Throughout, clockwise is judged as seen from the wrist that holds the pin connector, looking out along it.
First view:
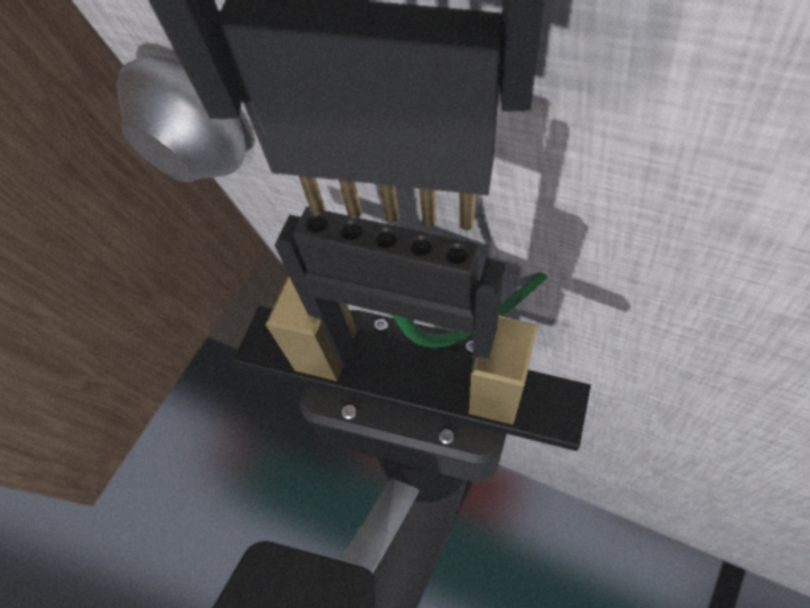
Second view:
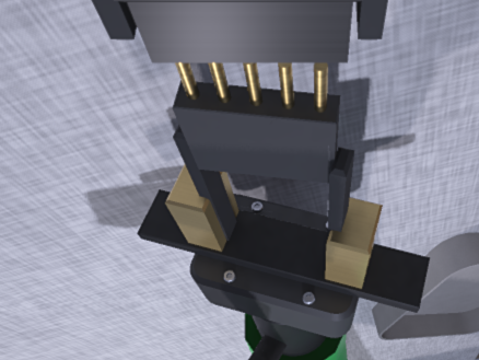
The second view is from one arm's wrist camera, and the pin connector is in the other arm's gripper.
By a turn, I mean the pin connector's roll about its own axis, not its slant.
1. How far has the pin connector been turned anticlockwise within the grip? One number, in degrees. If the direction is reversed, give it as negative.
-9

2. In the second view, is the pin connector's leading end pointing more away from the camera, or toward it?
Toward
